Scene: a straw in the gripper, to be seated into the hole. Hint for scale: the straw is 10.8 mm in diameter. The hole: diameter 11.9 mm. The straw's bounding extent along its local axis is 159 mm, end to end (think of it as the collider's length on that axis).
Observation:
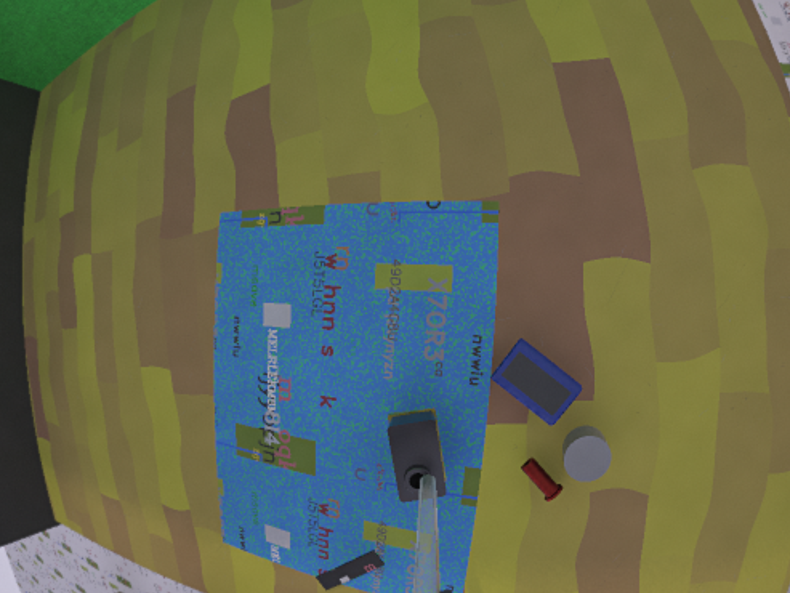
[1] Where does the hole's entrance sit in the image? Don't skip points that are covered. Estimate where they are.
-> [417, 481]
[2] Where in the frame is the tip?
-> [427, 481]
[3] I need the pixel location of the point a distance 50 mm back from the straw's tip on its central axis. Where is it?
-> [427, 512]
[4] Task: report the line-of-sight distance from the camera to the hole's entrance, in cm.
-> 30.6 cm
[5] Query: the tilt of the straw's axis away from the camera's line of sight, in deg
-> 21 degrees
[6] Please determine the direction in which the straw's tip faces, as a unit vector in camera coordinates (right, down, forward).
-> [0.11, 0.02, 0.99]
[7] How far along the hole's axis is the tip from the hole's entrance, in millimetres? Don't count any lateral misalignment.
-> Unclear at this size: about 0 to 13 mm. A closer look would settle it.
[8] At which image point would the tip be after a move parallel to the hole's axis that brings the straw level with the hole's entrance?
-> [427, 479]
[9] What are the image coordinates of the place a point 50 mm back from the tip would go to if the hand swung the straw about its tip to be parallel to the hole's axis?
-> [429, 512]
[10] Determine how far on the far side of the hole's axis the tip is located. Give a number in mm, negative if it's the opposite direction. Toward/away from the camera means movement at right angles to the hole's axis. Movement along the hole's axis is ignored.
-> -1
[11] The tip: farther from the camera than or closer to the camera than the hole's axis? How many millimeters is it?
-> closer, 1 mm
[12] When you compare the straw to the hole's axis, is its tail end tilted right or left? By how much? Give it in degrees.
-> left, 1 degree
